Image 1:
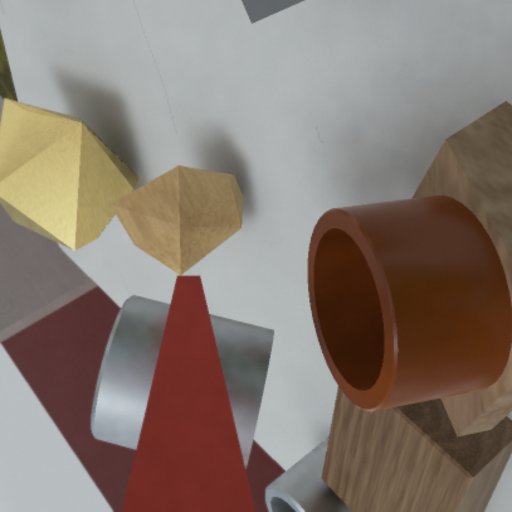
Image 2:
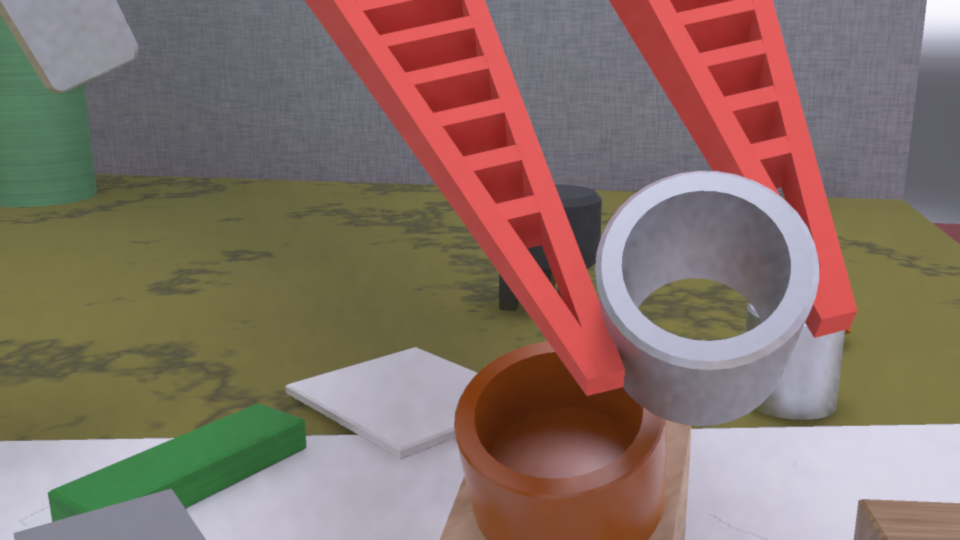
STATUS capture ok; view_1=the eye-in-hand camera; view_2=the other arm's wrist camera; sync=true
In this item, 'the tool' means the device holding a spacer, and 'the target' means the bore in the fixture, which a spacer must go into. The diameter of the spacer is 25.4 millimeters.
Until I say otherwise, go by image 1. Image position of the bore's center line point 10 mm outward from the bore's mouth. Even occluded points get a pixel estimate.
(288, 317)

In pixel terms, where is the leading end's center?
(258, 402)

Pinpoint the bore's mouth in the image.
(345, 308)

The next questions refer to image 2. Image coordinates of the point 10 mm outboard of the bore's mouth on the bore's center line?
(551, 364)

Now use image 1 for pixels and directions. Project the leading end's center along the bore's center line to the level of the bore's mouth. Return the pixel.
(325, 389)

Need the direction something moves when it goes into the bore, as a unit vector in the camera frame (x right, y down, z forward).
[0.97, -0.10, 0.24]

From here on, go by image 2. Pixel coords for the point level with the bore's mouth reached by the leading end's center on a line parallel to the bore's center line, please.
(694, 399)

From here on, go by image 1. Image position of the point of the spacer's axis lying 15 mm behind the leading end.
(175, 380)

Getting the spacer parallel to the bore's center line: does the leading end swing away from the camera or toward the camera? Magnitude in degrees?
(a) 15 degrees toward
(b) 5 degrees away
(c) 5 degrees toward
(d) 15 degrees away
d

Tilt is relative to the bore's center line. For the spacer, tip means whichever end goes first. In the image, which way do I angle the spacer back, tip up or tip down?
Tip up

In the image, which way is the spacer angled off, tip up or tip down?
Tip down

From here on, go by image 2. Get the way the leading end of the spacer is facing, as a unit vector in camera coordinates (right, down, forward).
[0.18, 0.39, 0.90]

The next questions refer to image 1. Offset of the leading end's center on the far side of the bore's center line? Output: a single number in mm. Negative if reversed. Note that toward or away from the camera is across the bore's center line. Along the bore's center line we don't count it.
16.7

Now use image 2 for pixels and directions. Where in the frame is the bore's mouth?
(557, 410)

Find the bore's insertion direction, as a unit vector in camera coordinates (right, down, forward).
[0.14, 0.77, 0.62]

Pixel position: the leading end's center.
(695, 339)
